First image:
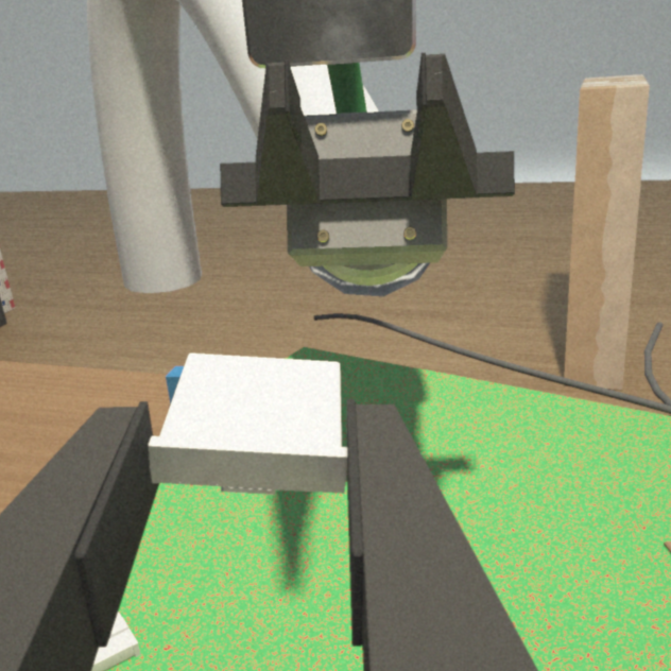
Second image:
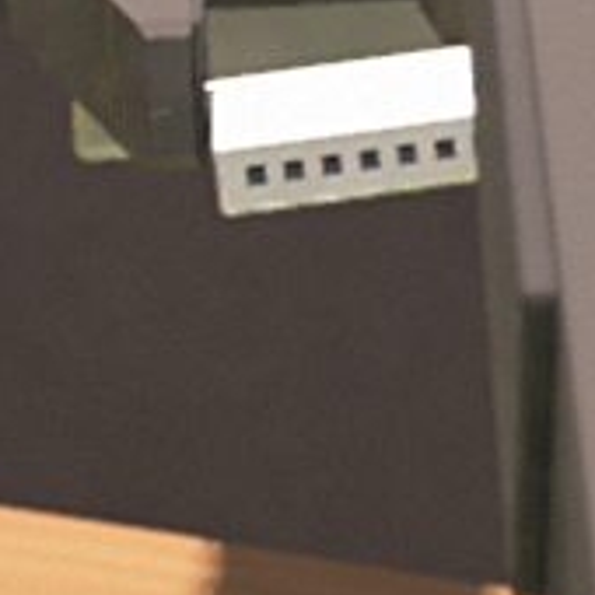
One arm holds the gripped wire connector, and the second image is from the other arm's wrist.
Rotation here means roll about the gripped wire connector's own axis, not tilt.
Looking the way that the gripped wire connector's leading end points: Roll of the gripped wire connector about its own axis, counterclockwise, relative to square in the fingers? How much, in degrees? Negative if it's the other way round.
-4.6

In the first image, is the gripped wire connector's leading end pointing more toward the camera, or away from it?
away

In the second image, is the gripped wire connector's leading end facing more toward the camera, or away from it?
toward
